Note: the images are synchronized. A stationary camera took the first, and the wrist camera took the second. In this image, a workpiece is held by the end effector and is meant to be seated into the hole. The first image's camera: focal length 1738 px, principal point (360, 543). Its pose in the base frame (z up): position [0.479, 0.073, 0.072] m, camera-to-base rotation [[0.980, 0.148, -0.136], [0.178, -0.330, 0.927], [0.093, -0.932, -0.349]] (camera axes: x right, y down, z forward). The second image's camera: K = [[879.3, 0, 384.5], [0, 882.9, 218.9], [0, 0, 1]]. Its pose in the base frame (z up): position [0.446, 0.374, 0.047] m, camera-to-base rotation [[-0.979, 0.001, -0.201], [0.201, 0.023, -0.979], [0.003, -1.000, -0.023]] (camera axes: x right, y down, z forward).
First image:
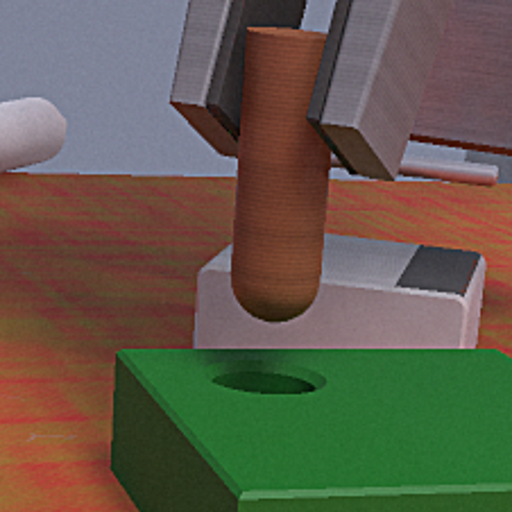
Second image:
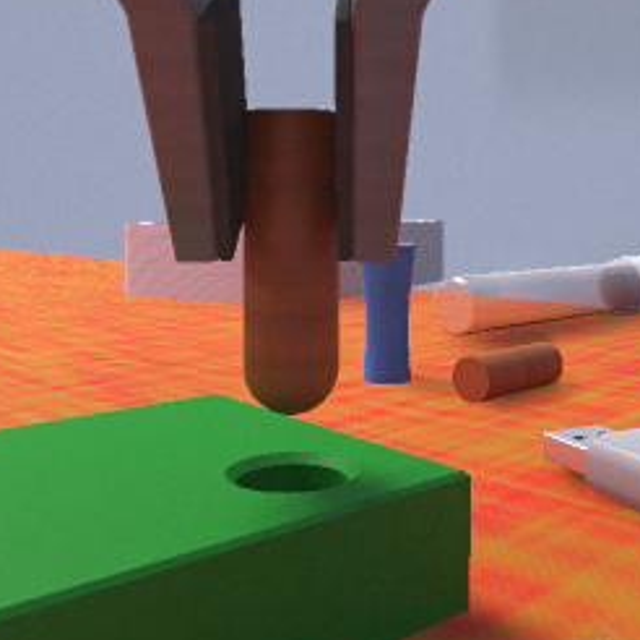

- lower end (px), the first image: (272, 320)
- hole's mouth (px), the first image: (264, 376)
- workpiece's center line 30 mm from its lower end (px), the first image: (291, 66)
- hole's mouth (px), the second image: (292, 470)
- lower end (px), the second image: (291, 412)
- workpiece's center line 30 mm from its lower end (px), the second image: (291, 146)
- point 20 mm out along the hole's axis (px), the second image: (292, 295)
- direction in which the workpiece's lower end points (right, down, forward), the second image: [0.00, 1.00, 0.02]
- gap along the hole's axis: 6.9 mm
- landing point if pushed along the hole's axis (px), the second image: (291, 473)
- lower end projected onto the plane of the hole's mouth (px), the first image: (267, 375)
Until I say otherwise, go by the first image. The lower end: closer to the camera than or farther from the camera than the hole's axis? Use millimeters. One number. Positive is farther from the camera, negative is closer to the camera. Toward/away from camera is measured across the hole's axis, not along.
0.9
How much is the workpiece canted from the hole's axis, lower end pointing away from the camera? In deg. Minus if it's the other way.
0
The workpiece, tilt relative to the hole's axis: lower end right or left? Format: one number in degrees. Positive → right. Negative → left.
0
